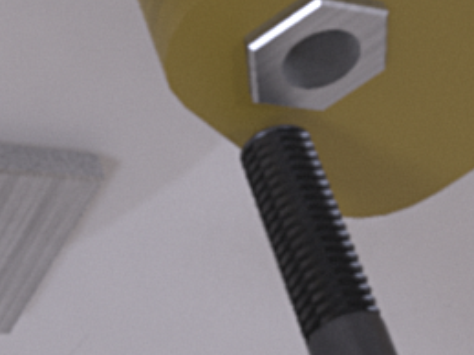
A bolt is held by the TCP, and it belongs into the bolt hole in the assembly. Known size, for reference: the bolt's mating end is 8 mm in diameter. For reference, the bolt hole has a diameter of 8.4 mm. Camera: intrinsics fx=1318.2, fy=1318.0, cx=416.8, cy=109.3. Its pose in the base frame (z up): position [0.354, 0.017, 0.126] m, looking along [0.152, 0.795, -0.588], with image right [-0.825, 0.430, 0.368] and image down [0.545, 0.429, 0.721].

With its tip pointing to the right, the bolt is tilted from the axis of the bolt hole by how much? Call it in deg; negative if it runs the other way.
1
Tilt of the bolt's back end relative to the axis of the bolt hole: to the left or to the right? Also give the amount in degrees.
1° left
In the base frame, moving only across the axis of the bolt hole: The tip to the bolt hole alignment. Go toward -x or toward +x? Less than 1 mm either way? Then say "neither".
-x
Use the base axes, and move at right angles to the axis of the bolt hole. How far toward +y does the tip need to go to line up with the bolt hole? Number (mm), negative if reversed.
-5.9
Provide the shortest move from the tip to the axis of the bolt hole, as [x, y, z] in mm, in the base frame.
[-10.0, -5.9, 0.0]
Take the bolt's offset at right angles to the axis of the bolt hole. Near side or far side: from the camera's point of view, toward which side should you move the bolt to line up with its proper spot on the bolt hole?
Near side
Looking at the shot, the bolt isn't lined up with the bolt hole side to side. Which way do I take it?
Right
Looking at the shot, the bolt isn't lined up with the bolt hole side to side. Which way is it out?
Left
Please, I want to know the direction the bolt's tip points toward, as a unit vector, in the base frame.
[-0.03, -0.01, -1.00]
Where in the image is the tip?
[274, 147]
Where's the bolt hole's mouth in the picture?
[321, 59]
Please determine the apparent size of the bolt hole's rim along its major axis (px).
84
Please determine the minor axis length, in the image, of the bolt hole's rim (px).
53
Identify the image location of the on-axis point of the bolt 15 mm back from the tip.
[318, 263]
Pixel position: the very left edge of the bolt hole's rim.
[282, 76]
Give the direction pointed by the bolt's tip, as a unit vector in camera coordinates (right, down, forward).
[-0.35, -0.74, 0.57]
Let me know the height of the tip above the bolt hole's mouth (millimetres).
1.3
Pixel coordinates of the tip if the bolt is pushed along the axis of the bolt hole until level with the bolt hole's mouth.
[271, 138]
